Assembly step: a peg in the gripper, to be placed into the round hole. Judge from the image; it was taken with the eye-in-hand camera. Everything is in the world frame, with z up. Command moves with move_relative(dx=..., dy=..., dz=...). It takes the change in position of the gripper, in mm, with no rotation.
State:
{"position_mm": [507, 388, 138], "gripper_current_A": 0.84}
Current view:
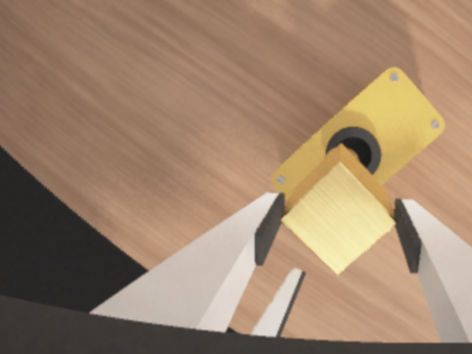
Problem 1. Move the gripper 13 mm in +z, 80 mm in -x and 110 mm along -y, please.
move_relative(dx=-80, dy=-110, dz=13)
